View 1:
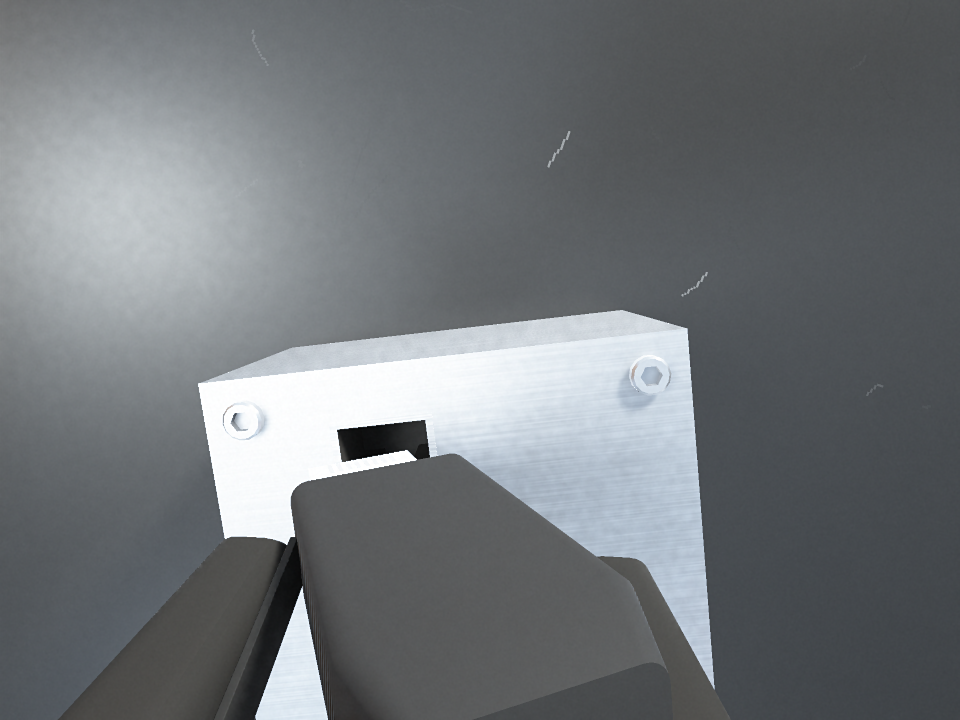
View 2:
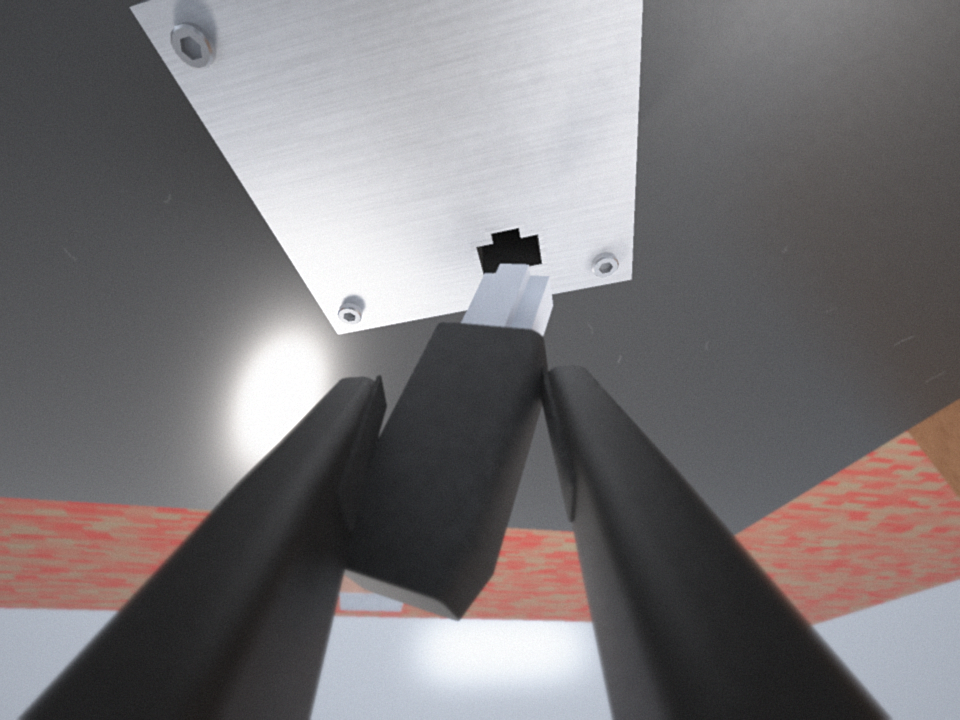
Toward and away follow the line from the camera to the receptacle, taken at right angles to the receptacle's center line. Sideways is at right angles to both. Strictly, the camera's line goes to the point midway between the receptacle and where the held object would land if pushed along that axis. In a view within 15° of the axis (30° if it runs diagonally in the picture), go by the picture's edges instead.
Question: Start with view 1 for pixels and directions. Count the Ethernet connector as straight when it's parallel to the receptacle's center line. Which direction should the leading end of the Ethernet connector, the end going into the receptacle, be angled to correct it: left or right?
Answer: right
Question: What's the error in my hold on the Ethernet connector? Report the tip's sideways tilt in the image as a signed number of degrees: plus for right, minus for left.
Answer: -16°
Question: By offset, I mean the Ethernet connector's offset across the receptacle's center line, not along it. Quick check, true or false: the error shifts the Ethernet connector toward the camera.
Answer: False
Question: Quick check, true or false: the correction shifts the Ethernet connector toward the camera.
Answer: True
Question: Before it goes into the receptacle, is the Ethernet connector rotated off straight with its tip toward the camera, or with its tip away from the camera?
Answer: It's rotated with its tip away from the camera.
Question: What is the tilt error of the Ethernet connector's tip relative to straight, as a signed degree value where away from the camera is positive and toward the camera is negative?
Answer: +12°
